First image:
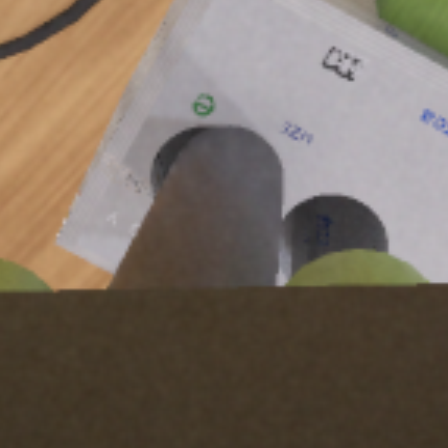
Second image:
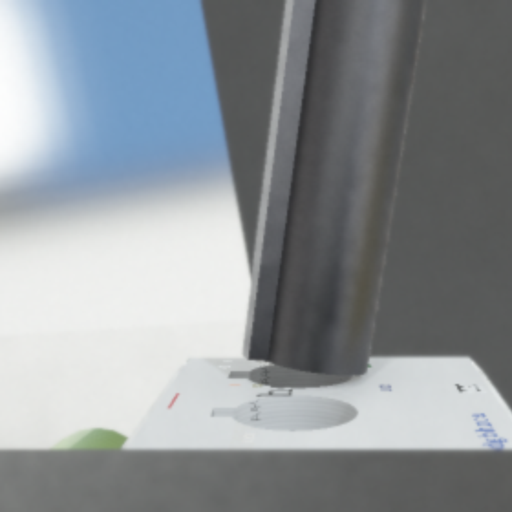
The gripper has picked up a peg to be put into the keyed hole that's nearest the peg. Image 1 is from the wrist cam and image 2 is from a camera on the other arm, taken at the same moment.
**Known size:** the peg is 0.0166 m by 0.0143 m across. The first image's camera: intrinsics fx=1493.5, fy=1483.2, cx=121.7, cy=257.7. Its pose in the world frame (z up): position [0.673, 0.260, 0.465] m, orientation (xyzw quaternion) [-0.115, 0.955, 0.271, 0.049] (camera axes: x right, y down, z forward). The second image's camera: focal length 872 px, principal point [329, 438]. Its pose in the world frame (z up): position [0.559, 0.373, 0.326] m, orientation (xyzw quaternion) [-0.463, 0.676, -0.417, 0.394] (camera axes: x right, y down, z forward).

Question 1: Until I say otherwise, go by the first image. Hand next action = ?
Tilt the peg's back end 9° away from the camera, pivoting on its tip. Roll it 18° clockwise, as seen from its back end. Shift the peg 2.6 mm left and 1.2 mm away from the camera. Then guide it straight in.
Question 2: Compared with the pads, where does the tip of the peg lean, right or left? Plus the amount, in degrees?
5° right
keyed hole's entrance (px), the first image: [207, 180]
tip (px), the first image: [227, 180]
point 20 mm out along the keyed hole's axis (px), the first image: [194, 235]
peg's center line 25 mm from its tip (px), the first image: [216, 218]
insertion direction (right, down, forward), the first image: [0.12, -0.37, 0.92]
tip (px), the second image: [313, 363]
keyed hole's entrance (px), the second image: [300, 374]
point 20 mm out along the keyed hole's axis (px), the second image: [298, 223]
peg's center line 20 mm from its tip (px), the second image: [336, 210]
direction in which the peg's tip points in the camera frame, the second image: [-0.15, 0.96, 0.24]
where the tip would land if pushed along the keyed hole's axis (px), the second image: [314, 378]
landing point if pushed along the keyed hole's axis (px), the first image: [228, 175]
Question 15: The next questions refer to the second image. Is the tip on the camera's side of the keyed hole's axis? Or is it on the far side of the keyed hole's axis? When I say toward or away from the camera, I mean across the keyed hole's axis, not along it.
camera's side
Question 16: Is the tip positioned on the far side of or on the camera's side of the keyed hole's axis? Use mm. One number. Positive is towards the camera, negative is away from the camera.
2.2
